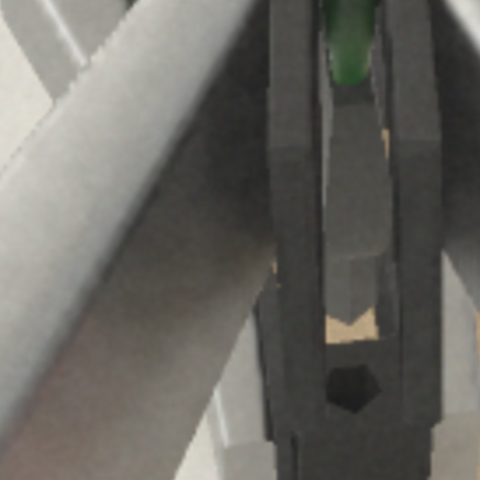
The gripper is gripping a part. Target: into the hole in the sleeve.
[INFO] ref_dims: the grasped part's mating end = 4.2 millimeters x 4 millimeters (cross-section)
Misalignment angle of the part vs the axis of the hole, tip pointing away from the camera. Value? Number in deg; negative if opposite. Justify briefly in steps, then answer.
If it were straight, the part would be seen about 38° from end-on
It's seen about 30° from end-on
Its back end leans 38 - 30 = 8° nearer to the camera, so its tip points further from the camera
So: 8
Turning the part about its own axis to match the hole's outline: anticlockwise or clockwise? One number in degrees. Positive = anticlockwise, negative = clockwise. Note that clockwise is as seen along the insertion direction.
0
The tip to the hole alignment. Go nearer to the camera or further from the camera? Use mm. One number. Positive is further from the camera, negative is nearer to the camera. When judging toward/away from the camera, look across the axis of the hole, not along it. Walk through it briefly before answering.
Tip at (346, 300), hole at (351, 387)
Gap along the axis ≈ 12.0 mm
Pushed straight in, it lands at (348, 399)
Its miss has a component of 11.3 px nearer to the camera
Scale that way ≈ 11.04 px/mm
Offset = 11.3 / 11.04 = 1.0 mm
So: 1.0
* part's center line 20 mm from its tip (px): (345, 141)
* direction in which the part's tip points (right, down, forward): [-0.04, 0.68, 0.74]
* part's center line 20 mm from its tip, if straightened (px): (340, 108)
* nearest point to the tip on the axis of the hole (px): (348, 289)
